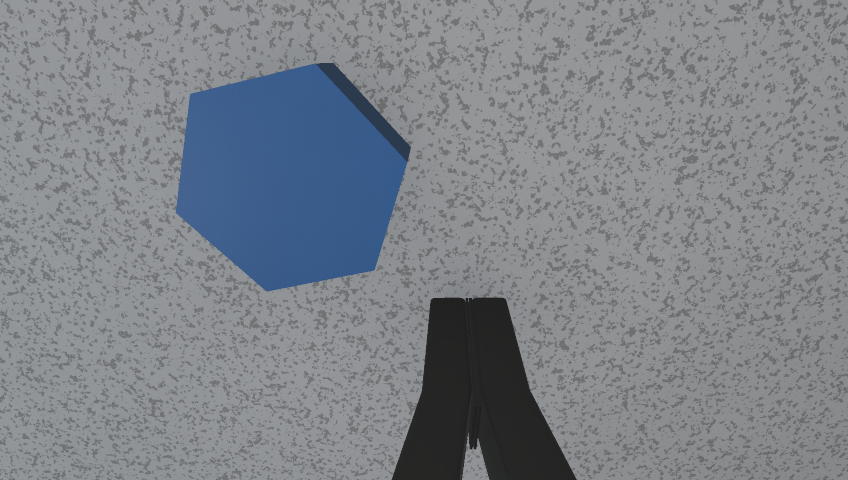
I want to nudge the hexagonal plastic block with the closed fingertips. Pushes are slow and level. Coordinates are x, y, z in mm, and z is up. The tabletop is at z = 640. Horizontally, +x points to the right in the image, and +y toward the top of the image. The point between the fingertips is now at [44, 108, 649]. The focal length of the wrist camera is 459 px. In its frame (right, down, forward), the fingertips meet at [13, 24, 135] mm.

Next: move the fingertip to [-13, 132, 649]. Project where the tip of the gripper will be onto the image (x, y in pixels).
[263, 248]

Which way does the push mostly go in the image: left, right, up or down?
left

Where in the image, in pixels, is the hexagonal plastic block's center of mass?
[299, 178]

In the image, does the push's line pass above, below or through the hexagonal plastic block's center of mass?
Below it

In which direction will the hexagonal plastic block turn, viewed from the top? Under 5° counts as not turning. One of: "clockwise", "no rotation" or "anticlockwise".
clockwise

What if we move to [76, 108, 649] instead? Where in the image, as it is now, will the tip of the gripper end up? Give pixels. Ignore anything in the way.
[575, 323]

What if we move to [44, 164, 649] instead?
[474, 127]

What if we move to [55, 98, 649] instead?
[502, 351]
